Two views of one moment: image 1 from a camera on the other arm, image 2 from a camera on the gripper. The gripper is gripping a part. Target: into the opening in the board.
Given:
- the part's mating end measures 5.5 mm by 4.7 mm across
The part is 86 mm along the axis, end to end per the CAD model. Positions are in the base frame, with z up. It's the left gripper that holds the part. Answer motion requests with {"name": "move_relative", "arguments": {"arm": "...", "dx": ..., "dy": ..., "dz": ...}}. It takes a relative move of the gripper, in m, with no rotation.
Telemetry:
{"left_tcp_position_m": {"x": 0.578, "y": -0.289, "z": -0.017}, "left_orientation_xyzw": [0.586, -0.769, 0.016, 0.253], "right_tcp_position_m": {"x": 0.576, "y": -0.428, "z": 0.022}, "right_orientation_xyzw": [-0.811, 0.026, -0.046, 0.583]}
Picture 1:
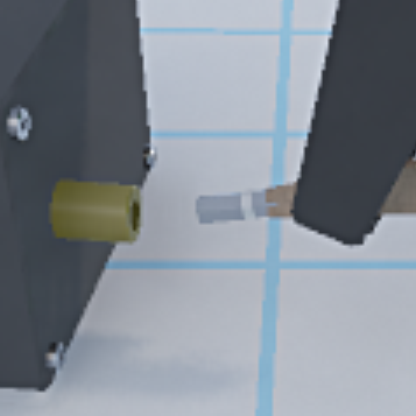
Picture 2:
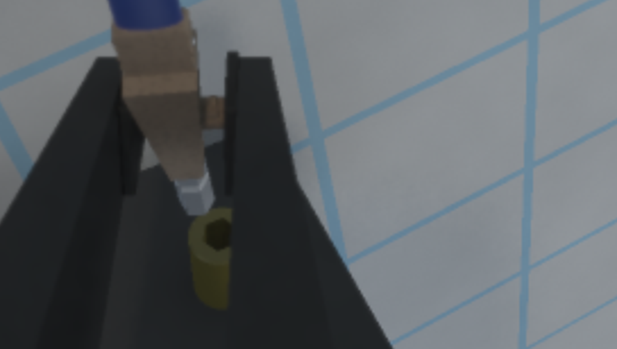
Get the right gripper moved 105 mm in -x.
{"name": "move_relative", "arguments": {"arm": "right", "dx": -0.105, "dy": 0.000, "dz": 0.000}}

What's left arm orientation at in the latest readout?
[0.586, -0.769, 0.016, 0.253]
